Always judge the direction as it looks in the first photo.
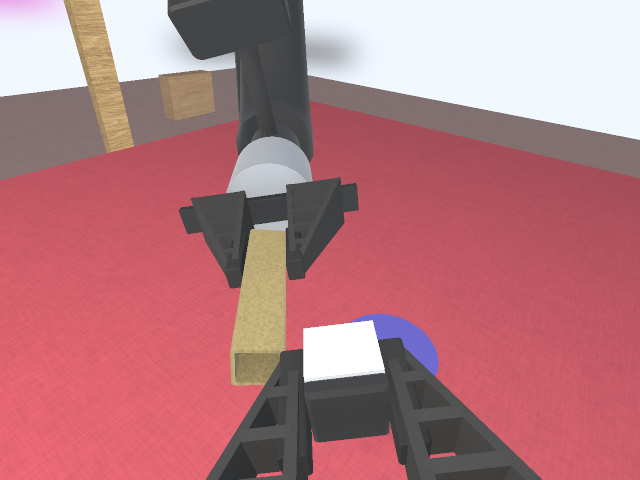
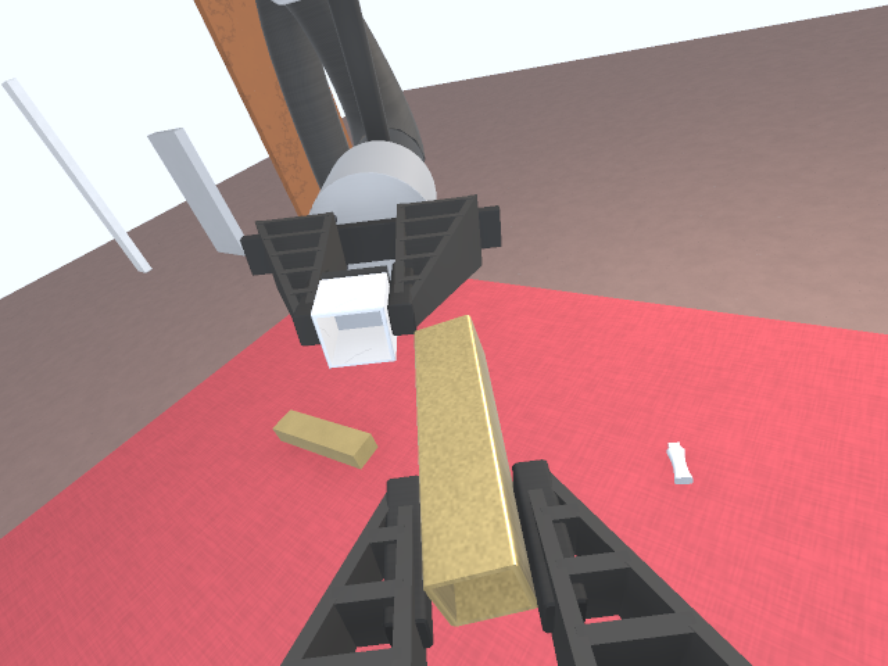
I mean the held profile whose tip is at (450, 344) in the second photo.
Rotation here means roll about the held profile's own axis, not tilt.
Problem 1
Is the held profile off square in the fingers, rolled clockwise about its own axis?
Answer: Yes
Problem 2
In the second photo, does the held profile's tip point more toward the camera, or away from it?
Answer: Away
